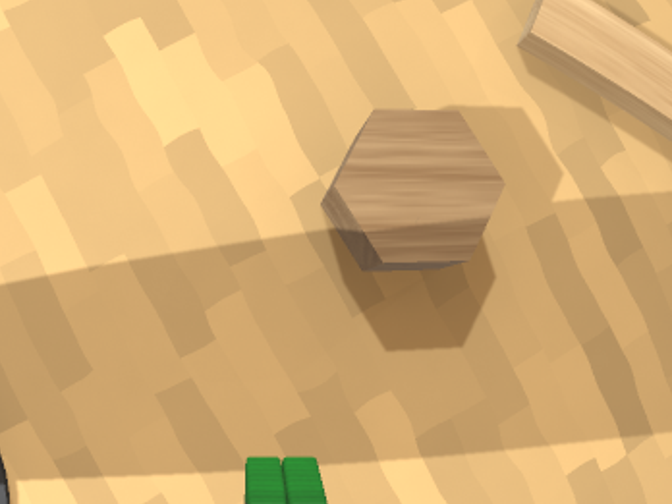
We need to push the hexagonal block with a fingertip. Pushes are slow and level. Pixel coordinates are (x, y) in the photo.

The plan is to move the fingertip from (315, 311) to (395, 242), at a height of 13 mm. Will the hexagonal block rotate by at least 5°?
Yes.
